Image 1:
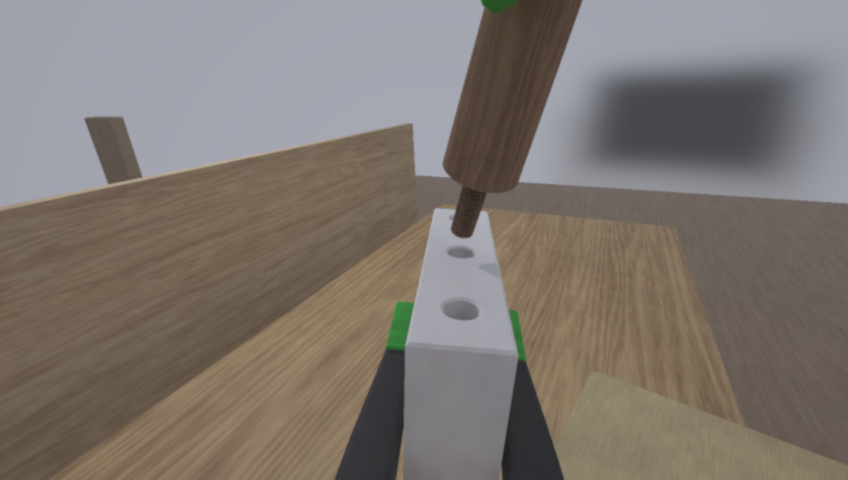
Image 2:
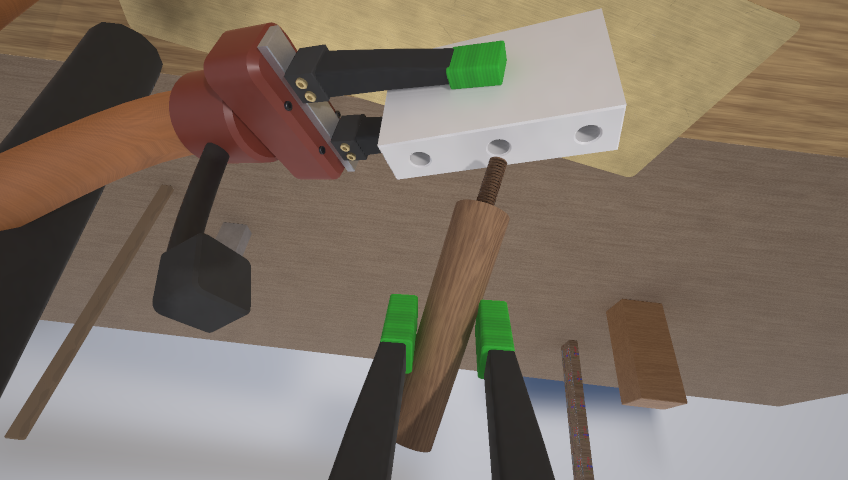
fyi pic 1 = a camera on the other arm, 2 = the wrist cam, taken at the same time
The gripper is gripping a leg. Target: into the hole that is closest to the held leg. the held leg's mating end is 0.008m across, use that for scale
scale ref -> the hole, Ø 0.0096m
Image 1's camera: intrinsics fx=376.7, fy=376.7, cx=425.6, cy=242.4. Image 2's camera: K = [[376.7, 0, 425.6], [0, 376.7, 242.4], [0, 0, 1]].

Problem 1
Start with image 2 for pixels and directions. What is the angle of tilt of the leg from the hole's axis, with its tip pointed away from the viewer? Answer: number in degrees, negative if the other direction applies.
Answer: -12
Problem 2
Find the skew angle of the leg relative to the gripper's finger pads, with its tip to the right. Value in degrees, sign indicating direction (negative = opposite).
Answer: 15
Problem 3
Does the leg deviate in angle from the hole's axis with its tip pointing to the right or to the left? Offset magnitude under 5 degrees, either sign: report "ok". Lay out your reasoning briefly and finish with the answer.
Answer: Tip at (498, 161)
50 mm back along its center line: (463, 271)
If it were straight, that would be at (501, 268)
The difference has a component of 39.4 px to the left
At about 2.67 px/mm, that's 39.4 / 2.67 = 14.8 mm
Its tail end leans asin(14.8 / 50) = 17° that way, so its tip points to the right
=> right
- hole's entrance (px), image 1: (461, 251)
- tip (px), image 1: (461, 231)
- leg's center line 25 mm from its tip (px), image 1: (481, 167)
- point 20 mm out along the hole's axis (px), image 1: (465, 195)
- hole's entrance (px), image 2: (498, 148)
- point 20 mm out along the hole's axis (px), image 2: (499, 185)
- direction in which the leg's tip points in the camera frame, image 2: [0.32, -0.92, 0.22]
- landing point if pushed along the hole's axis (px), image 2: (498, 147)
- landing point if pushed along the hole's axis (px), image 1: (460, 251)
